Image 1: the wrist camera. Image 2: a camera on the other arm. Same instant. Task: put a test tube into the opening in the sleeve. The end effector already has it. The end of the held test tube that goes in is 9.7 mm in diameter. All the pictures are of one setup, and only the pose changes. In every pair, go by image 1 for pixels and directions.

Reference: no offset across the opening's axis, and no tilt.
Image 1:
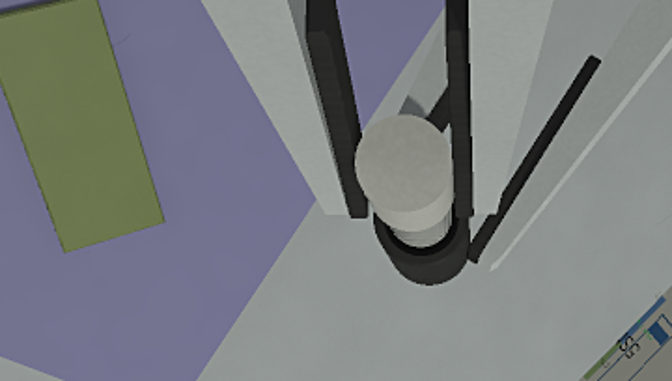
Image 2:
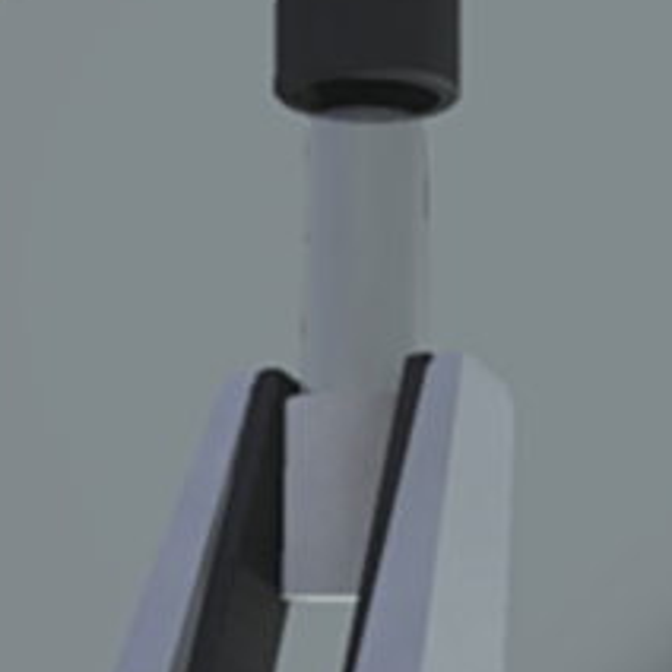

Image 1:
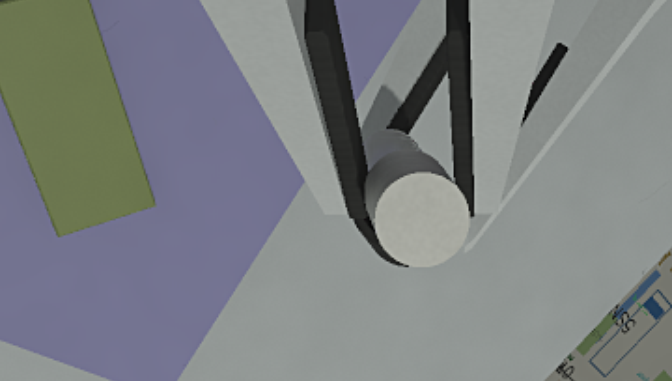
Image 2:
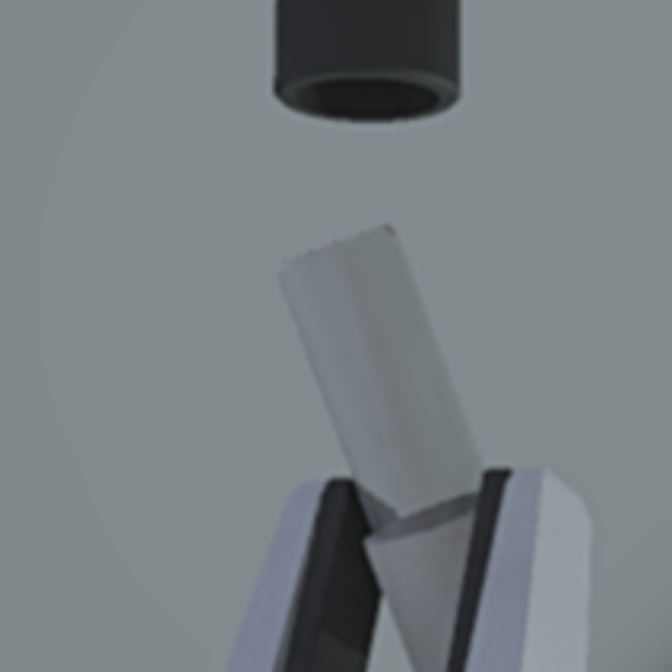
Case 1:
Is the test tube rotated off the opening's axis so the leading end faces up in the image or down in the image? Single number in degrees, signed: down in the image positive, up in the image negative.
-22
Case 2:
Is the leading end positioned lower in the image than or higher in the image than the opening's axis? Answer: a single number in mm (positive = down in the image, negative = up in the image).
-4.3
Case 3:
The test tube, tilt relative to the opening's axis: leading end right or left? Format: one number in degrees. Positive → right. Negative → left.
-10
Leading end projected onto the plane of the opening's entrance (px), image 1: [395, 176]
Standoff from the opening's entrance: 12.5 mm

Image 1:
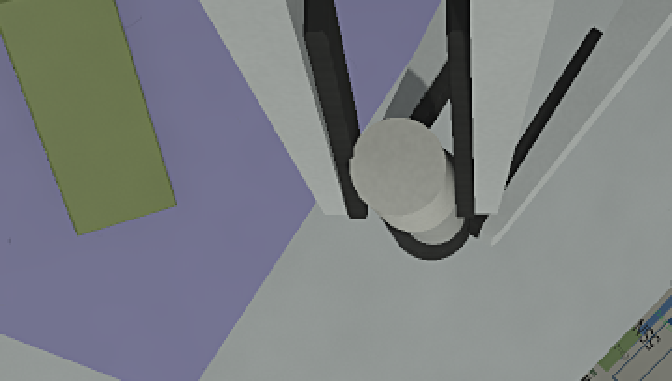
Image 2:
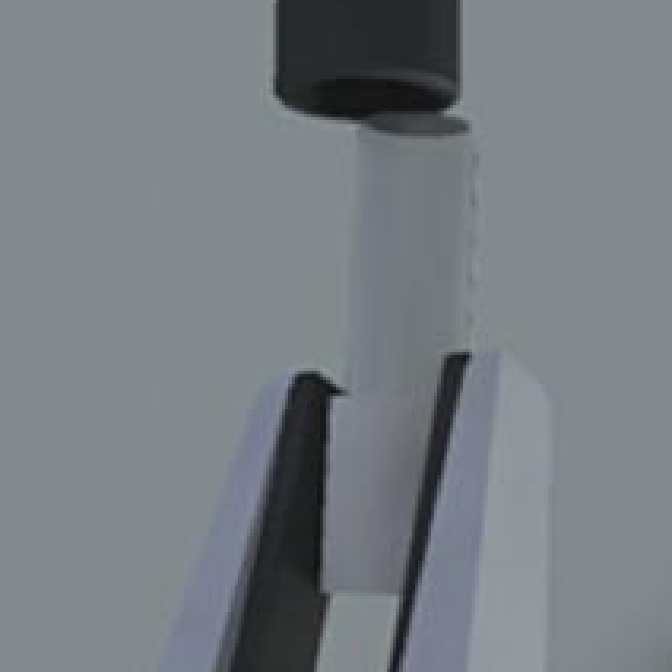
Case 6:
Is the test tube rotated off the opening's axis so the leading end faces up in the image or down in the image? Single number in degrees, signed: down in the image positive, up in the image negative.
-1
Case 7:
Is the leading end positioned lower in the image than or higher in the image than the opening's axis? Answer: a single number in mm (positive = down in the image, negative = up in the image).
+3.8
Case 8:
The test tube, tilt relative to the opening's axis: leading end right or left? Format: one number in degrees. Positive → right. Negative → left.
+3
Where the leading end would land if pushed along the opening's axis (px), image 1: [434, 214]
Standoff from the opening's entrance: 1.6 mm

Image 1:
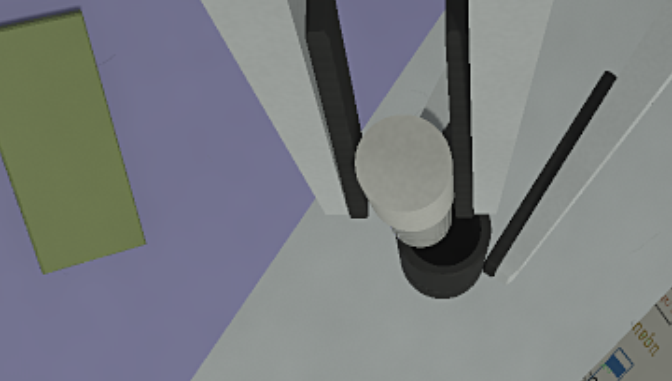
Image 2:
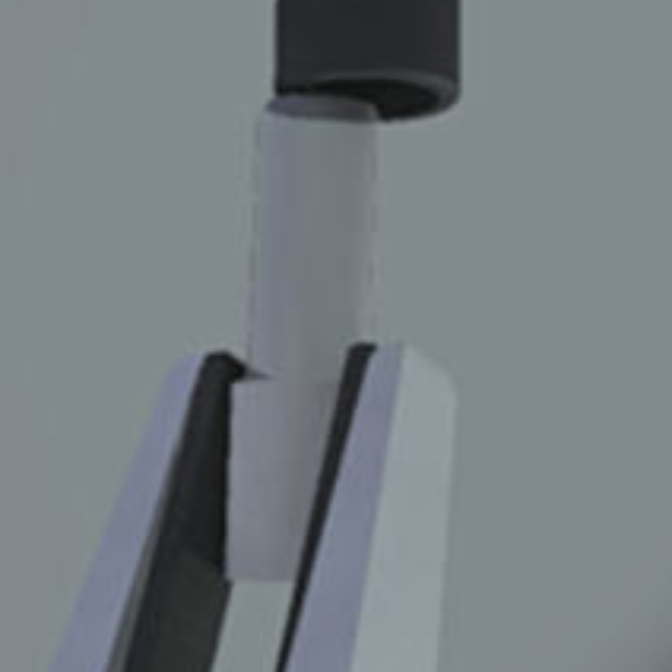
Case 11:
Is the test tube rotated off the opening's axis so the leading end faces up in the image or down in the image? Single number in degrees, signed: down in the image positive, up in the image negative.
-2
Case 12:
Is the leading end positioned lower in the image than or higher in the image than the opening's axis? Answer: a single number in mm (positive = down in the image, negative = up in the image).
-1.7
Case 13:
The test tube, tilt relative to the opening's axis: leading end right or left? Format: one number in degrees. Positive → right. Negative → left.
+2
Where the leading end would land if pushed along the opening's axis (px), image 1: [420, 217]
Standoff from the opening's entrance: 0.6 mm

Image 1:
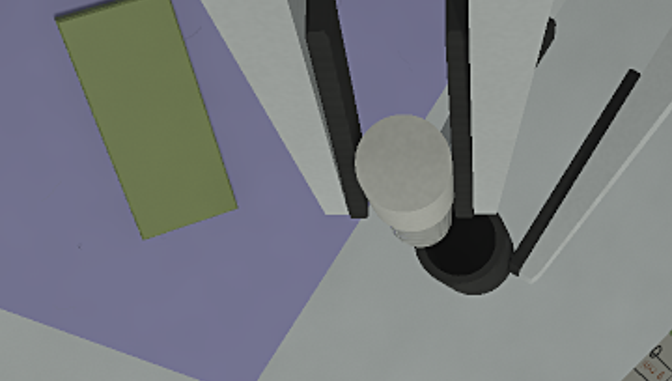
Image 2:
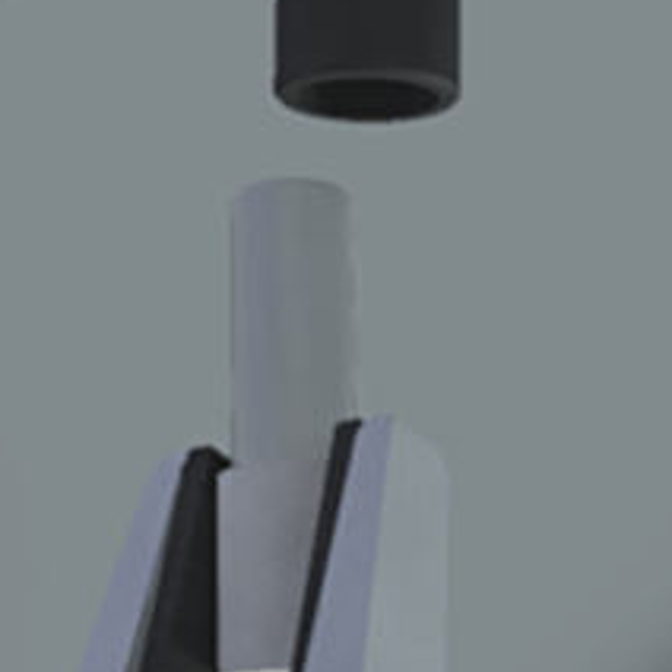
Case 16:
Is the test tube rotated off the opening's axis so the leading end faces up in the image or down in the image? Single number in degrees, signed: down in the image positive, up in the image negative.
+3
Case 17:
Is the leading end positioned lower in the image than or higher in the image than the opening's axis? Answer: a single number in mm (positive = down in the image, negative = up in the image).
-2.7
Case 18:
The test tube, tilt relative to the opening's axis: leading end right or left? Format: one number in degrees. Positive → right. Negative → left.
-4
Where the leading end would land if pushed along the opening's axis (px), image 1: [426, 222]
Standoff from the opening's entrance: 7.7 mm
